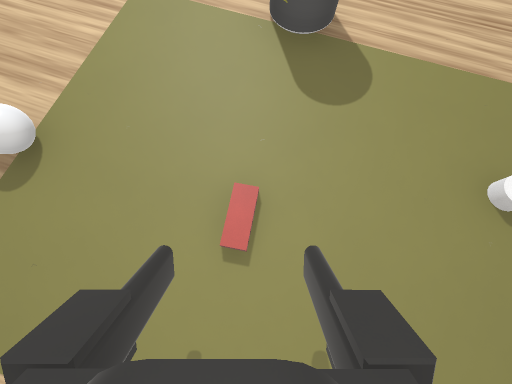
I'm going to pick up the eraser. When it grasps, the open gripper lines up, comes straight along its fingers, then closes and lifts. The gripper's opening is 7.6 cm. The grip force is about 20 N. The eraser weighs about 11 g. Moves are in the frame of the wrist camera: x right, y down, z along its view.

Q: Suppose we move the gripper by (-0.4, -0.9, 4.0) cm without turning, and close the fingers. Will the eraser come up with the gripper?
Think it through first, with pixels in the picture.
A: Open fingertips: (185, 236) and (287, 236)
Their height above the table: 2.4 cm
Way in: clear.
Between the pads: nothing. They close 0.7 cm short of it.
Answer: No.
